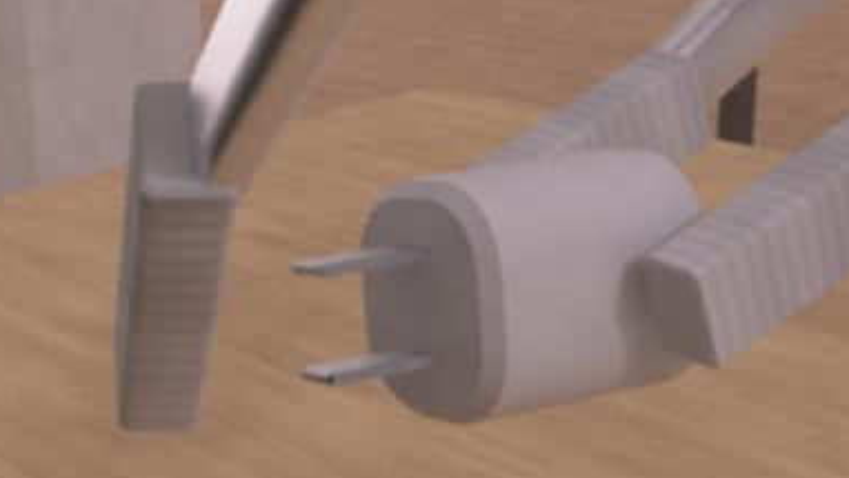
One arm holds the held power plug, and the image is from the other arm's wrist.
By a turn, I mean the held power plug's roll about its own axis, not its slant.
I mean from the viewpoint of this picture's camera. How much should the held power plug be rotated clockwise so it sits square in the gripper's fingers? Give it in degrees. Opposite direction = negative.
+13

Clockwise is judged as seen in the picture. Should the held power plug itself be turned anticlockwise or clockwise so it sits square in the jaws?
clockwise

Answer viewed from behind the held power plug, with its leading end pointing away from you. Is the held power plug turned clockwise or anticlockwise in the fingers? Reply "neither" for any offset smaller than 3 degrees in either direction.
clockwise
